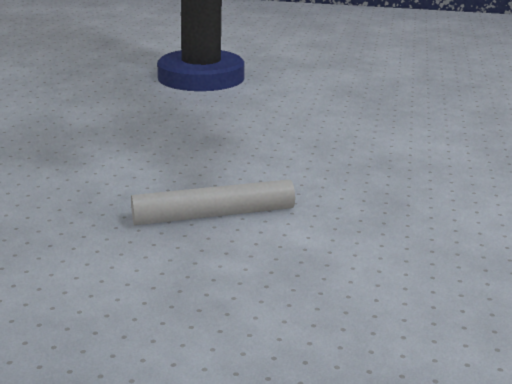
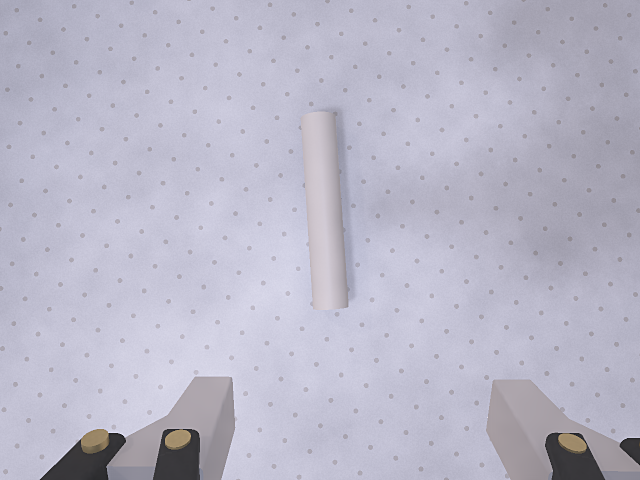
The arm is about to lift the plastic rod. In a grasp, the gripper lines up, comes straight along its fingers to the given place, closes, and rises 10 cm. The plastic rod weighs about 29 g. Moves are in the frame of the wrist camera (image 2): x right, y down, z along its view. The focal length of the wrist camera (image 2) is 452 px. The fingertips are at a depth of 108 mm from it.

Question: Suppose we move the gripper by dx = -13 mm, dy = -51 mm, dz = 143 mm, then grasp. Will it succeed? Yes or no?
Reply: Yes

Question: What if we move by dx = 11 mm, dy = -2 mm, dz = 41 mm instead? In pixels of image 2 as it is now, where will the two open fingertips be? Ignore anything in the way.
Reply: [290, 352] and [475, 353]

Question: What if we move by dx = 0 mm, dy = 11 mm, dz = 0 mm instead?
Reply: [233, 449] and [489, 451]

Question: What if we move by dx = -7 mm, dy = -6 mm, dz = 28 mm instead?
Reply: [226, 349] and [429, 351]
